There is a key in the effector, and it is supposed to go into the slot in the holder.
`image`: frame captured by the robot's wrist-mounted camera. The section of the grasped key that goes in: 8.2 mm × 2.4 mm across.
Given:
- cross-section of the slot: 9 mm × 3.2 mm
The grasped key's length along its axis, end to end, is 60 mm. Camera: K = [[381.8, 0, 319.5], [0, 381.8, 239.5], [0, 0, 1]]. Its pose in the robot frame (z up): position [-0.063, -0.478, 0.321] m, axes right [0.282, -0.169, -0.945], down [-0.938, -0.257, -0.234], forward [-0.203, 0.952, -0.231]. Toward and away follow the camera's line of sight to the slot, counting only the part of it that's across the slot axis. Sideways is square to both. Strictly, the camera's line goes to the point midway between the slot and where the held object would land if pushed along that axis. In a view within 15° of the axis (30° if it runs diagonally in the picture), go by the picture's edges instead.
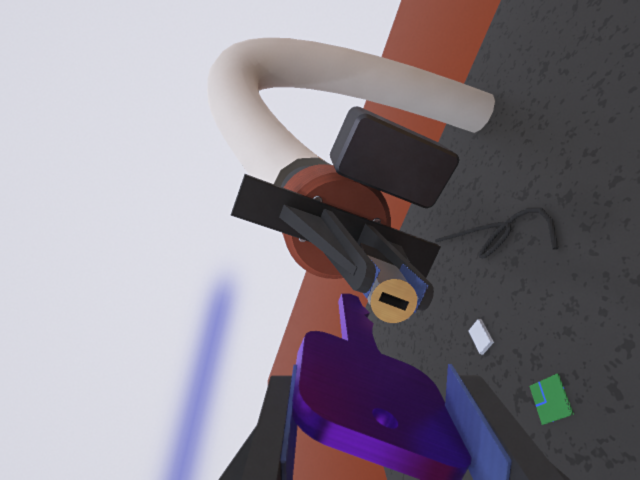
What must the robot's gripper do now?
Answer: Shift the key 11 mm right and 8 mm to the far side. Then push it straight in.

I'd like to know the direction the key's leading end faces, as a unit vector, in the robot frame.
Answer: [-0.02, 0.98, -0.19]

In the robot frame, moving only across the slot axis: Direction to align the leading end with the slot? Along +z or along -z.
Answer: -z

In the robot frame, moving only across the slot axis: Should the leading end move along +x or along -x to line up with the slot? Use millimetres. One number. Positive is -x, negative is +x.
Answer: -1

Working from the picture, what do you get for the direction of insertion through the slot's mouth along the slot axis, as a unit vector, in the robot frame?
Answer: [0.00, 0.98, -0.18]

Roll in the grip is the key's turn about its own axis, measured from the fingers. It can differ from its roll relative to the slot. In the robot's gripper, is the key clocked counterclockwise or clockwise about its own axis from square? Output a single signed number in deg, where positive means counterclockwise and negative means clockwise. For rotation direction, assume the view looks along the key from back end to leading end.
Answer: -22
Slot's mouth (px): (393,301)
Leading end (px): (352,298)
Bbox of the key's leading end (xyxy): [347, 293, 358, 304]
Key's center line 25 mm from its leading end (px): (361,337)
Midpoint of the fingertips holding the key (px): (371,391)
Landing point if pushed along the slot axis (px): (351,291)
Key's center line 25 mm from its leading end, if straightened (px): (361,339)
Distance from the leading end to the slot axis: 13 mm
